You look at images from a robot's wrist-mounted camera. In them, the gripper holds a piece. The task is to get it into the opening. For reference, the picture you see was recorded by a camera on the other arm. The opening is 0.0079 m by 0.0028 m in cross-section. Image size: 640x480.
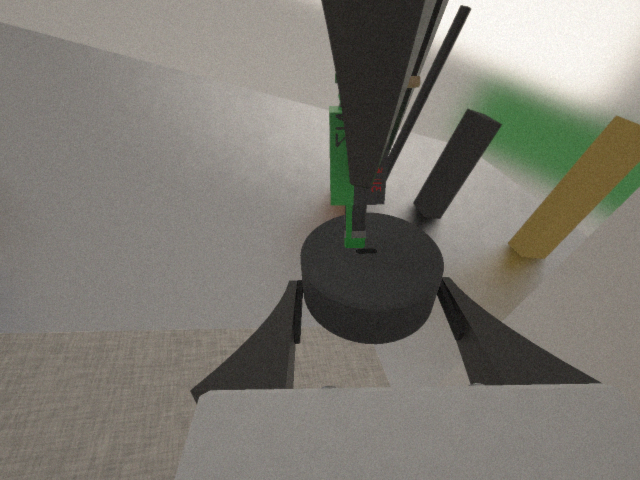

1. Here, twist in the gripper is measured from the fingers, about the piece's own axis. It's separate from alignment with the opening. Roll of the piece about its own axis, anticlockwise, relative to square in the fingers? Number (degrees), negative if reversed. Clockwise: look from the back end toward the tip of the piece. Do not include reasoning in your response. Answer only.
20
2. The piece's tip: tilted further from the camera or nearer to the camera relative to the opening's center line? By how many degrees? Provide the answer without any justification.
Nearer, 8°
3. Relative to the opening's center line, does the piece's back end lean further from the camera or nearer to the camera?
Further
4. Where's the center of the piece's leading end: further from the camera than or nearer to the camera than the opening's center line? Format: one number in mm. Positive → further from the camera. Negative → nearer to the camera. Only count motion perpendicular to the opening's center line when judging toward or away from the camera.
-7.6
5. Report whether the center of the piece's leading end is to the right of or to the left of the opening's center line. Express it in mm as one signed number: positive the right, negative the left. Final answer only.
-4.3
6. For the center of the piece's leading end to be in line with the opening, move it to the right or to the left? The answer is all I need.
Right
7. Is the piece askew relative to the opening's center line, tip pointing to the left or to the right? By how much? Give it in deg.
Right, 2°
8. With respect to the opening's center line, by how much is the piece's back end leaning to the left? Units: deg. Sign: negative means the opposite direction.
2
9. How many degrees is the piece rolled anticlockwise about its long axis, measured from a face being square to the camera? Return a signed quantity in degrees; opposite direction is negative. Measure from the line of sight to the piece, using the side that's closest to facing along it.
5
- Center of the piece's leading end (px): [354, 246]
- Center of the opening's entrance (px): [366, 251]
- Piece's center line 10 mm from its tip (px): [355, 220]
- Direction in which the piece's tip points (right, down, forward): [0.03, 0.85, 0.52]
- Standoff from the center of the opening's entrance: 8.4 mm
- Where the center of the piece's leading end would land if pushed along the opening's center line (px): [353, 264]
